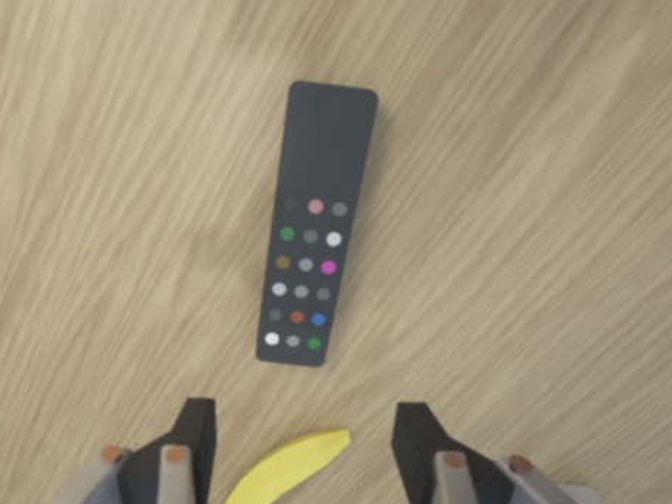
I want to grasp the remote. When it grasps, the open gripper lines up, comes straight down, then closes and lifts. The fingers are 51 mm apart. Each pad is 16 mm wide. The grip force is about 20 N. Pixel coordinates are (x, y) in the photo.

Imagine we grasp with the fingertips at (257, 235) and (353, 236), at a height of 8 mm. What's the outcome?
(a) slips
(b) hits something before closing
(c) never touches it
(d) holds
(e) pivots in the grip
d
